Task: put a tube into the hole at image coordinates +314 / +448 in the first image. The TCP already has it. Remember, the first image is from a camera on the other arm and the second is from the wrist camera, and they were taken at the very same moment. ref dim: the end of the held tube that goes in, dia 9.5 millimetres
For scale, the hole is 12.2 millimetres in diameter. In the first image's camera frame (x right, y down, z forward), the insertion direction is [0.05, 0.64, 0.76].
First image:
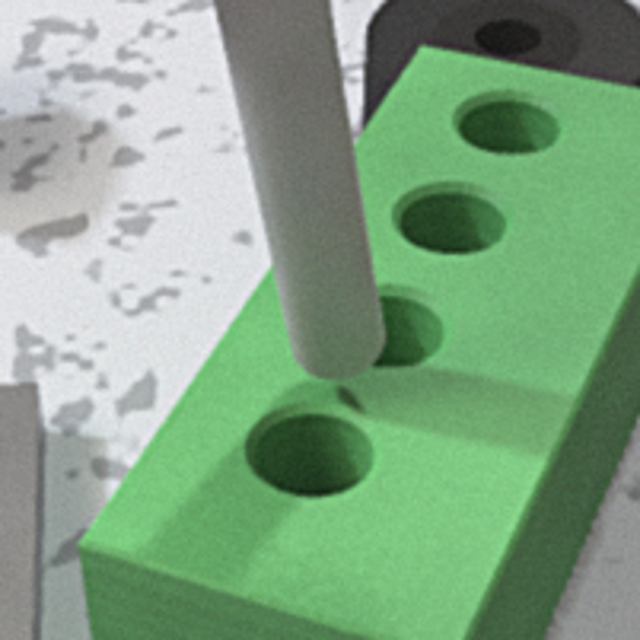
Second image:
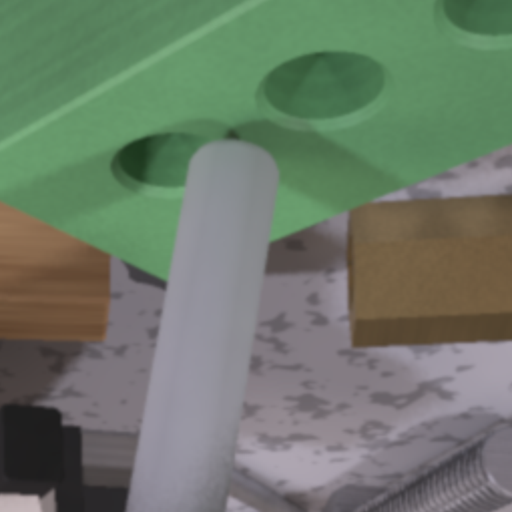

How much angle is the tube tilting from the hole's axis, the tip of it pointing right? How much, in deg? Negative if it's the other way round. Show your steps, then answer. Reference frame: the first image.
Tip at [339, 349]
30 mm back along its center line: [291, 101]
If it were straight, that would be at [346, 85]
The difference has a component of 55.3 px left
At about 11.44 px/mm, that's 55.3 / 11.44 = 4.8 mm
Its rear end leans asin(4.8 / 30) = 9° that way, so its tip points right
So: 9
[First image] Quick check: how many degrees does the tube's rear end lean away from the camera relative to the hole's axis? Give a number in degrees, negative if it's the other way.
-3
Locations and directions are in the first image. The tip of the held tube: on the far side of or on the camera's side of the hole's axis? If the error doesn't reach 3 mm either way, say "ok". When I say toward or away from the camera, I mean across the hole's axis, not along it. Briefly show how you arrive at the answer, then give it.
The first image: tip at [339, 349], hole at [314, 448]
The second image: tip at [235, 163], hole at [172, 167]
Let g be the gap along the axis, d the offset away from the first image's camera, and s the offset to the right in the first image
s ≈ 2.3 mm
In the first image it looks 10.0 mm out along the axis: 0.72 g + 0.69 d - 0.01 s = 10.0
In the second image it looks -0.3 mm out along the axis: 0.86 g - 0.45 d + 0.23 s = -0.3
Solving: g = 4.3 mm, d = 10.0 mm
So: far side
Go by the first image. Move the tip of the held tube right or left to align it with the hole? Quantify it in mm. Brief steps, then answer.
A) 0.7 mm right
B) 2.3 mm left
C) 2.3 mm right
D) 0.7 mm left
Tip at [339, 349], hole at [314, 448]
Gap along the axis ≈ 4.3 mm
Pushed straight in, it lands at [338, 382]
Its miss has a component of 22.8 px right
Scale that way ≈ 9.85 px/mm
Offset = 22.8 / 9.85 = 2.3 mm
So: B
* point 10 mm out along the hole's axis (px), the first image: [315, 371]
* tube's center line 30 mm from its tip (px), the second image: [190, 428]
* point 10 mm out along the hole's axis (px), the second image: [173, 248]
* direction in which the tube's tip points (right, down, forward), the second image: [0.17, -0.95, 0.27]
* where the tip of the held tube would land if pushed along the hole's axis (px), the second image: [234, 127]
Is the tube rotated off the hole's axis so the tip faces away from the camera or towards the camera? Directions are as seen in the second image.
away
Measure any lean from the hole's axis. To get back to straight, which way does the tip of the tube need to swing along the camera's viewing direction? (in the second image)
Toward the camera
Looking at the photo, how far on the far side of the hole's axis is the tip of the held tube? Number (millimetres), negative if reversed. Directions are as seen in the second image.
-7.6
